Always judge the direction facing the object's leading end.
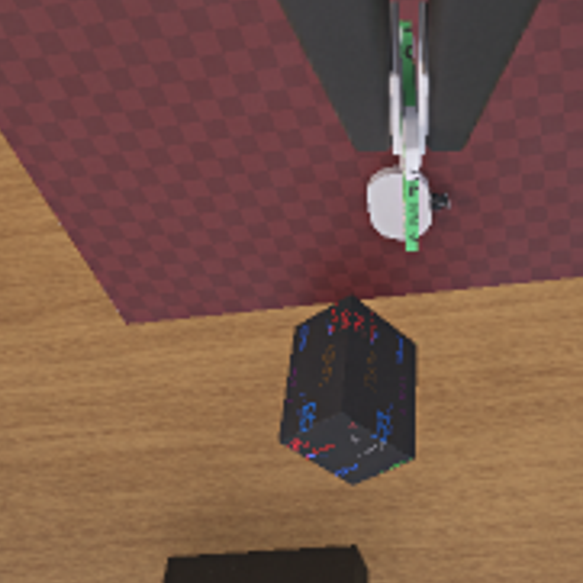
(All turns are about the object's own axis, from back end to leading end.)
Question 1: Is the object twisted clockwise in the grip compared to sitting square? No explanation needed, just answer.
yes
